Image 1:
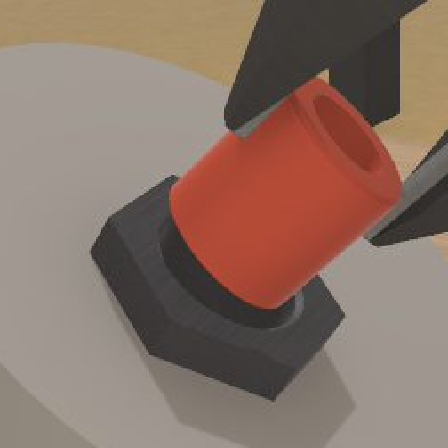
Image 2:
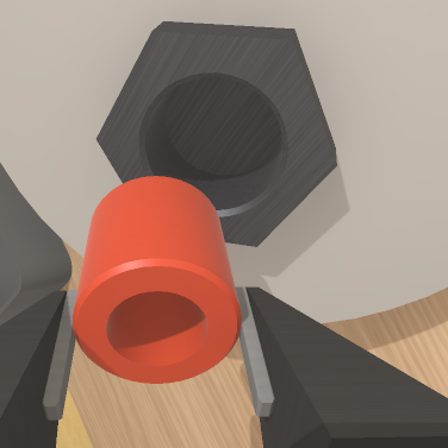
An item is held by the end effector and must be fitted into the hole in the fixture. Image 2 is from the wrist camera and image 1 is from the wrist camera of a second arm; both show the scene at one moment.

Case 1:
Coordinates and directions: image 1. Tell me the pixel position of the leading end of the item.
[229, 244]

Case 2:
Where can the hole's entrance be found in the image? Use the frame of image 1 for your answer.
[232, 268]

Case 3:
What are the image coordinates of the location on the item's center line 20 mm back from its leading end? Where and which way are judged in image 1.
[305, 173]

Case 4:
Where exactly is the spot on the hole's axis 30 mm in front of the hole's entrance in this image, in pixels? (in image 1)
[307, 153]

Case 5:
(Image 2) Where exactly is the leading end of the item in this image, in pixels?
[155, 237]

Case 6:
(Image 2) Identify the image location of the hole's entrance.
[210, 151]

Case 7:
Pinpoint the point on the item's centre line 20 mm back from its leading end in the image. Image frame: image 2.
[156, 293]

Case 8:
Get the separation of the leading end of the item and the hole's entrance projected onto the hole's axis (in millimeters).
14.7

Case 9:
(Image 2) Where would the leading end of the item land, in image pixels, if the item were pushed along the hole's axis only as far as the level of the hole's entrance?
[170, 204]

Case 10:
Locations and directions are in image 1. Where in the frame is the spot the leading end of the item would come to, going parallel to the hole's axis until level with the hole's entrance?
[193, 299]

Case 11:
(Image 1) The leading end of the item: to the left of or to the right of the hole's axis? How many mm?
3.0 mm left

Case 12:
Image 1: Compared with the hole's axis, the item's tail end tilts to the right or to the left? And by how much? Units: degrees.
13 deg right

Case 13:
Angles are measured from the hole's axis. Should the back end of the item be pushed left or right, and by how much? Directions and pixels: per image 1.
Left, 13°

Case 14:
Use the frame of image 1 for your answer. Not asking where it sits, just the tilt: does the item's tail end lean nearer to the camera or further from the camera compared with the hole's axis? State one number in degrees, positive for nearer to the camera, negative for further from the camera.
-7

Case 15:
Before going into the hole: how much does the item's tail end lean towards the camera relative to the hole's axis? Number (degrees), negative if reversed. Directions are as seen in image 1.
-7

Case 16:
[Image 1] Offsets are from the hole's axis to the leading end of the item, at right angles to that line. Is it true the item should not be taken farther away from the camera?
No

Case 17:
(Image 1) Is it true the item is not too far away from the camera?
Yes

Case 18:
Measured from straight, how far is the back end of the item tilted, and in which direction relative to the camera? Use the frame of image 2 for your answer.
7°, toward the camera
